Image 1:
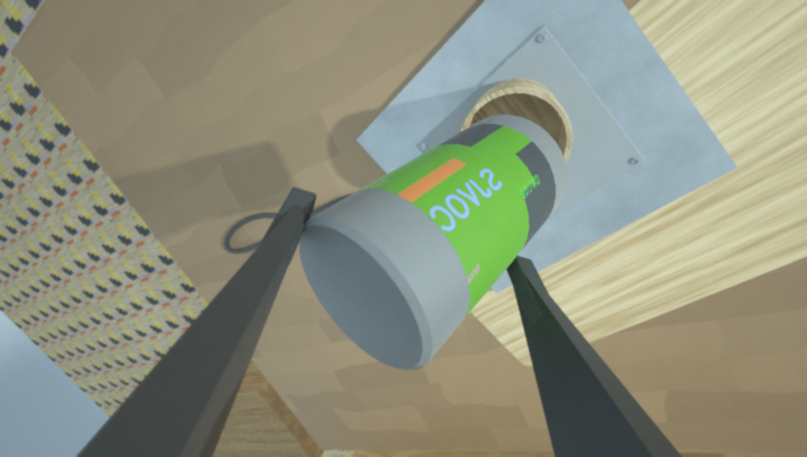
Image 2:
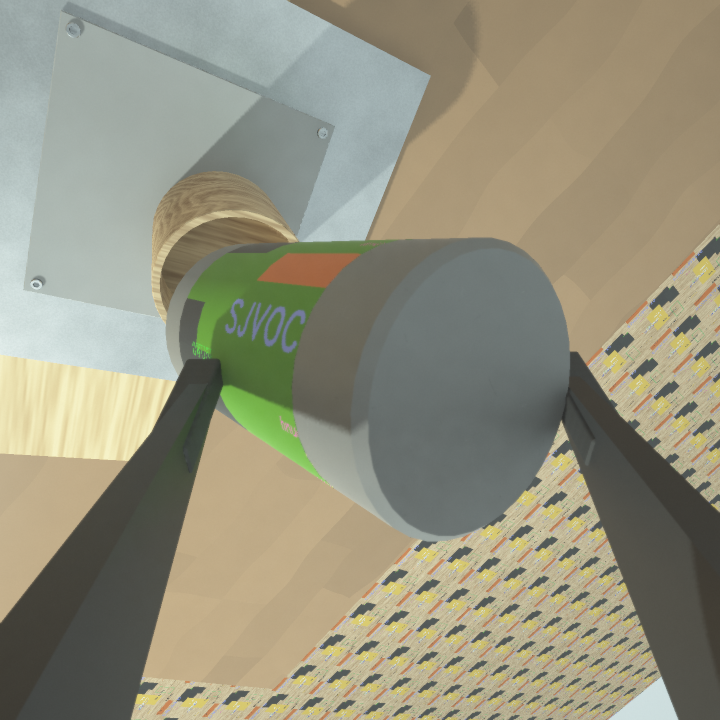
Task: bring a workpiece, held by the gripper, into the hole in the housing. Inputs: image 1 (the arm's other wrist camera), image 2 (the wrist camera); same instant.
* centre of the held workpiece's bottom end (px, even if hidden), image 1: (508, 172)
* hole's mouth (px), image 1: (512, 145)
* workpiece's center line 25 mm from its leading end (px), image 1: (483, 192)
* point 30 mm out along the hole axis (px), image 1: (511, 159)
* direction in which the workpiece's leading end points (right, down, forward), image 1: [0.64, -0.48, 0.60]
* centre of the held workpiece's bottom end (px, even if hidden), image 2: (249, 328)
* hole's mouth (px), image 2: (236, 288)
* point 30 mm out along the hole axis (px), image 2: (245, 319)
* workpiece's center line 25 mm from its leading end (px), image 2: (281, 338)
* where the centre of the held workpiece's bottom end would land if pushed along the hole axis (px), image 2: (234, 281)
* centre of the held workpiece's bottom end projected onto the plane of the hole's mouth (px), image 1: (510, 150)

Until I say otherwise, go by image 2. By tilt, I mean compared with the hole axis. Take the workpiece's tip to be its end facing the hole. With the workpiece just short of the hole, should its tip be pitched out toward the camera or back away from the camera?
Out toward the camera

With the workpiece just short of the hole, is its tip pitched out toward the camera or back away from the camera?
Back away from the camera

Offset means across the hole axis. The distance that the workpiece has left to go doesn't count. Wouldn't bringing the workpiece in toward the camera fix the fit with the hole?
No

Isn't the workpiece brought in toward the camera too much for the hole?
Yes
